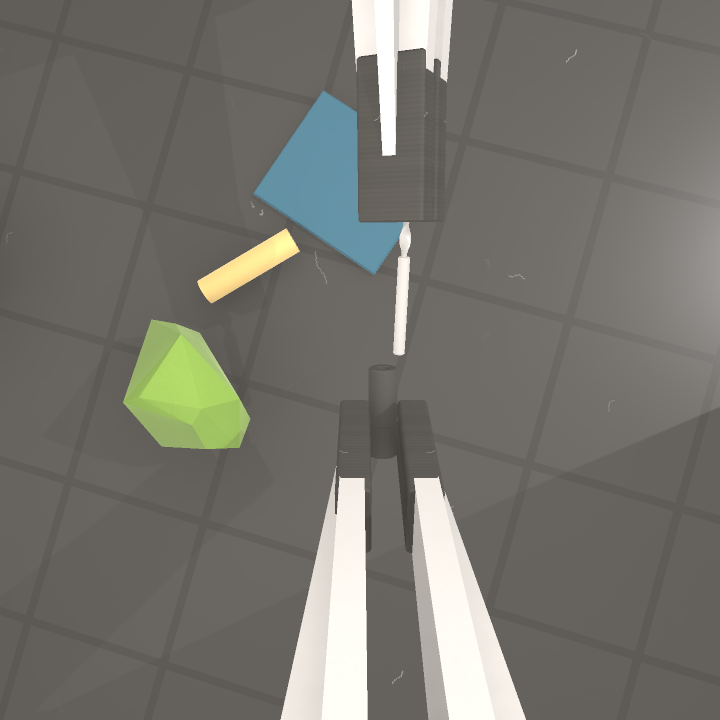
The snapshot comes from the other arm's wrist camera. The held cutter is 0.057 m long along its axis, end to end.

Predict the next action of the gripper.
Swing the held cutter's back end 2° to the left, pivoting on its leading end. Move the held cutter 4.0 mm to the left and 3.1 mm nearer to the camera. Then slide it straight in.
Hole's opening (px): [383, 367]
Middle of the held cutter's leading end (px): [398, 354]
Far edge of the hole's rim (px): [383, 366]
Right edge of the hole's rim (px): [389, 367]
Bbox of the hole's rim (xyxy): [376, 366, 389, 369]
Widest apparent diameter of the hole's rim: 13 px
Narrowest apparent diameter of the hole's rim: 3 px
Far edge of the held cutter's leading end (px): [398, 352]
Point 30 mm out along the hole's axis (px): [384, 250]
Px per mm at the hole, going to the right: 3.8
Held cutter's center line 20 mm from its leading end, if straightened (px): [399, 278]
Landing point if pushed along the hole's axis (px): [398, 364]
